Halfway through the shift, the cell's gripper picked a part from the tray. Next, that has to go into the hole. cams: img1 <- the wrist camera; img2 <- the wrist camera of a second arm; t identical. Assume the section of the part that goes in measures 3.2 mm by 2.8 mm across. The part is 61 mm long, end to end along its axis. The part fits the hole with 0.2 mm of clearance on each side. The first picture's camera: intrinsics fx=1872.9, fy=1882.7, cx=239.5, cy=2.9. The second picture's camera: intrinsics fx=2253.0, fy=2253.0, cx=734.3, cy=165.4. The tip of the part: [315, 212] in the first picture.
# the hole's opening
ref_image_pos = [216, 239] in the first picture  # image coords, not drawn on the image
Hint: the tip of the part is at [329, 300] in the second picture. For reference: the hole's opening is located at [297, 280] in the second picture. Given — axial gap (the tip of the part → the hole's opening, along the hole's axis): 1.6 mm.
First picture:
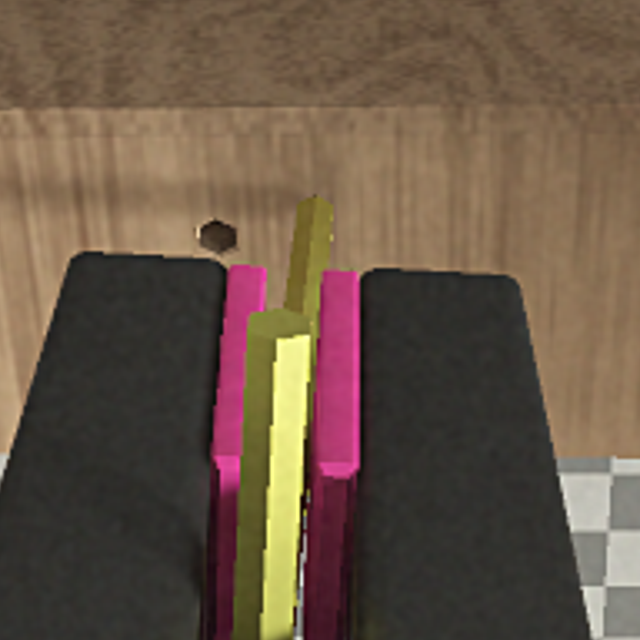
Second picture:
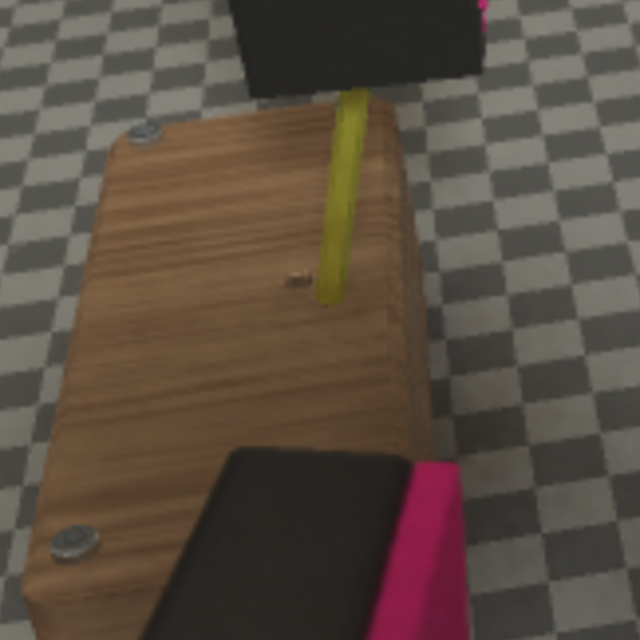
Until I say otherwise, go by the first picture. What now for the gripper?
Swing the part's back end 2 deg to the right and 15 deg further from the camera, pivoting on its tip. Twist it 4 deg anticlockwise, as seen from its back end. Move the part 7.7 mm to the left and 4.8 mm further from the camera. Then slide it straight in.
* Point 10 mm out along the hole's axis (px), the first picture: [207, 324]
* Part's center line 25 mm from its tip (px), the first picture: [297, 367]
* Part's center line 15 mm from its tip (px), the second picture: [343, 182]
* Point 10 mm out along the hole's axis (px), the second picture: [281, 206]
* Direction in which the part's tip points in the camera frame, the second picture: [-0.18, 0.88, 0.43]
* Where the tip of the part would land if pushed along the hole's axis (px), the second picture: [331, 312]
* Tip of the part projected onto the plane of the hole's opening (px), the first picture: [315, 199]
